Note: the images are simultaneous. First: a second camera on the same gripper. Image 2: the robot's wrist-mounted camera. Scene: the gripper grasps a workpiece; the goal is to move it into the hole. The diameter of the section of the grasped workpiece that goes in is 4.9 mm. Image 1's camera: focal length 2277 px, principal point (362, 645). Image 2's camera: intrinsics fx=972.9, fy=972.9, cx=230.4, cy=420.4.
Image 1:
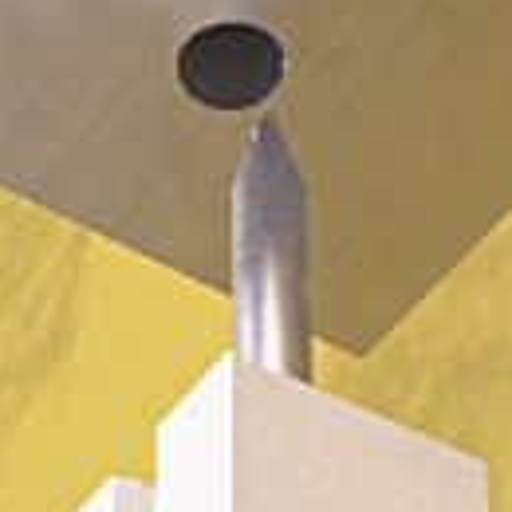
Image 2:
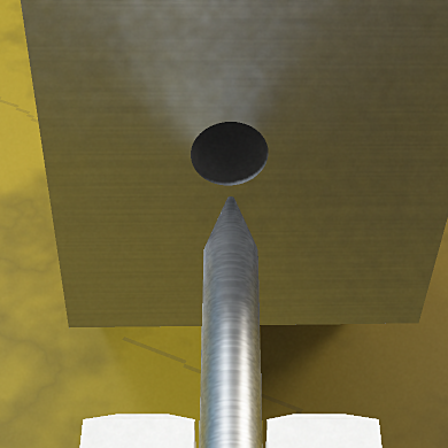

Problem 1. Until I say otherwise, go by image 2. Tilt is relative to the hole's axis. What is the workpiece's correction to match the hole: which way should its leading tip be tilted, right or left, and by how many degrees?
Left, 3 degrees
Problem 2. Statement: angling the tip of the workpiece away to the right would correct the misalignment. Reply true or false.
false
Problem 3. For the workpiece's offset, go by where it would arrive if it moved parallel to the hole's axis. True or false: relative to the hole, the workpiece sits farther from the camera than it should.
True
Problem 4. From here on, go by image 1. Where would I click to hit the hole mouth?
(231, 67)
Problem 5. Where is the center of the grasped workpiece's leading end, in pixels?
(268, 115)
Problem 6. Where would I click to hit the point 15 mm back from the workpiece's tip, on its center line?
(271, 280)
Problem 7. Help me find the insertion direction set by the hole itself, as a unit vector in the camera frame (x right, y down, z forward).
[-0.07, -0.79, 0.60]
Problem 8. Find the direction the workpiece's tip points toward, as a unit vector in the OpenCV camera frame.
[-0.04, -0.82, 0.58]
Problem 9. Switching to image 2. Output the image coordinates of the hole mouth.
(229, 154)
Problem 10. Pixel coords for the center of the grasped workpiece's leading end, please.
(230, 199)
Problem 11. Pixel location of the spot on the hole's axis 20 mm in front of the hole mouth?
(240, 310)
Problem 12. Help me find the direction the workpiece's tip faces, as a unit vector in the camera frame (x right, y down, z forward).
[0.00, -0.80, 0.60]
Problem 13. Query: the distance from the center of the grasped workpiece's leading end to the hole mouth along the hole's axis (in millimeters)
3.2
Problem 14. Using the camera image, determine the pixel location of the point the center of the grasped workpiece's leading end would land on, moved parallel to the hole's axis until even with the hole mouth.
(229, 177)
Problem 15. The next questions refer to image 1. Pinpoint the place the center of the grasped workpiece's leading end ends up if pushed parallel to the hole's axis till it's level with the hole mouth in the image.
(265, 84)
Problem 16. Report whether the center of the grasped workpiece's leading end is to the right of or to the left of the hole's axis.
right
